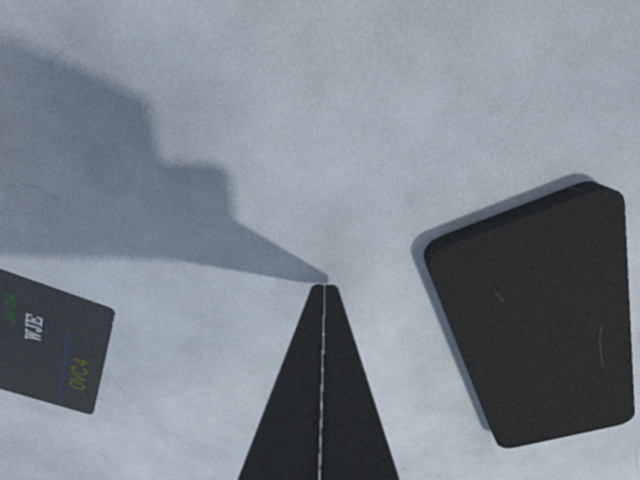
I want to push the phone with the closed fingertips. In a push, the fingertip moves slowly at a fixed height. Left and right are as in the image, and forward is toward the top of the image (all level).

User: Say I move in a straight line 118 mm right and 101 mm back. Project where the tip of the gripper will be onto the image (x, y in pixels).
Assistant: [538, 442]

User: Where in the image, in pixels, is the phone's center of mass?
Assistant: [539, 344]

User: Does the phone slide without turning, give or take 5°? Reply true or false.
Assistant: false

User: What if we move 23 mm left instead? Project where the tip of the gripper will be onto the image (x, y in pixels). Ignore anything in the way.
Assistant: [269, 286]
